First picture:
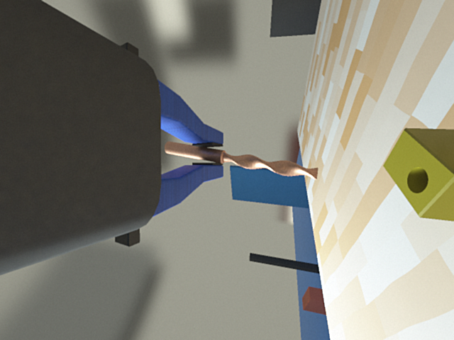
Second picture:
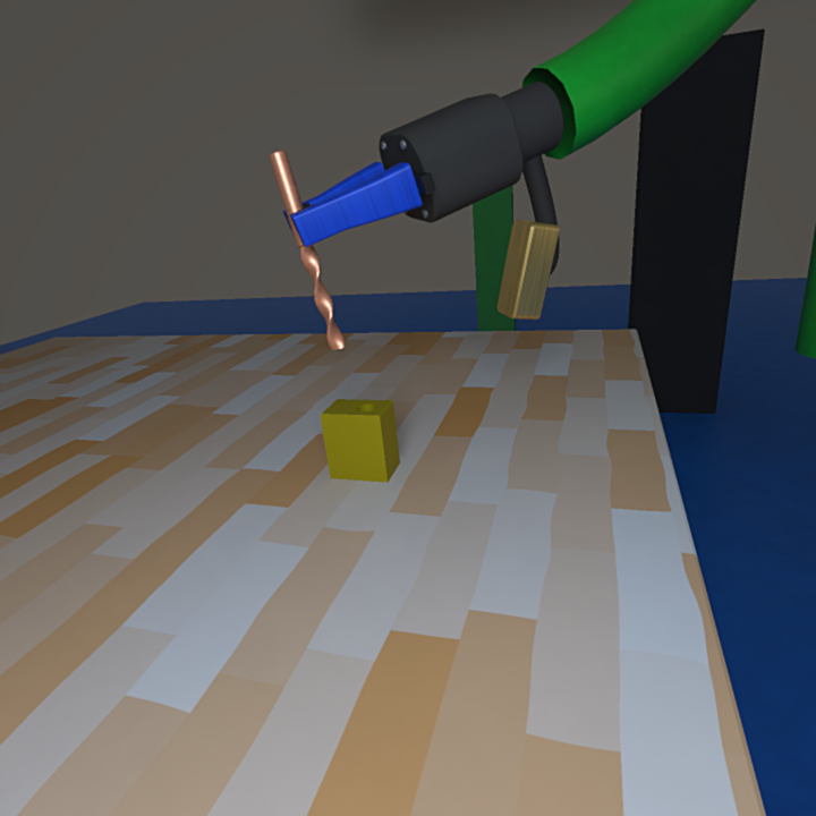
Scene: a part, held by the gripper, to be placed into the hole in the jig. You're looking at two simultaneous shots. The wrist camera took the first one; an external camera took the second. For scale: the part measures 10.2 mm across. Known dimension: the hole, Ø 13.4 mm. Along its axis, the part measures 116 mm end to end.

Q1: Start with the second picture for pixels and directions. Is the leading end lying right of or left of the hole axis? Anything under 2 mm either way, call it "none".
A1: Left
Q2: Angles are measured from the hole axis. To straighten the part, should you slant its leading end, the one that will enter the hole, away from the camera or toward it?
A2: away
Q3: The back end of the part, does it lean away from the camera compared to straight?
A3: Yes
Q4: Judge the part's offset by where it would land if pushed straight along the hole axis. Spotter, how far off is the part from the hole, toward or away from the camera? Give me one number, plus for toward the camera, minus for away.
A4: +4 mm
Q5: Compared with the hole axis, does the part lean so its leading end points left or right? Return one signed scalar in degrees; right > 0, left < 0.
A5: +9
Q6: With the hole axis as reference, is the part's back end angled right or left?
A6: Left
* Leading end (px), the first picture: (317, 173)
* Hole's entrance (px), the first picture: (416, 180)
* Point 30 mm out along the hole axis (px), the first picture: (351, 175)
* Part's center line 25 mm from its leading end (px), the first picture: (277, 166)
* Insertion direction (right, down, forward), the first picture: [0.98, 0.08, -0.21]
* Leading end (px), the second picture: (338, 348)
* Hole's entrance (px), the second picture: (366, 407)
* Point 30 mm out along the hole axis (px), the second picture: (361, 365)
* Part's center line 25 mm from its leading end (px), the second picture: (326, 309)
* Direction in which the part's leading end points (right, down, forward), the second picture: [0.26, 0.91, 0.32]
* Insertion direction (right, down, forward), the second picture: [0.09, 0.92, 0.38]
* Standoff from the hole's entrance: 44 mm
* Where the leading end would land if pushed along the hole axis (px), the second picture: (347, 412)
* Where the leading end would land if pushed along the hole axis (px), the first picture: (398, 180)
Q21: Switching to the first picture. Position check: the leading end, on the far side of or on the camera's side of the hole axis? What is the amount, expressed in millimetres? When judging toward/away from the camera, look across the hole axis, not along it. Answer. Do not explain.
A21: 14 mm to the far side
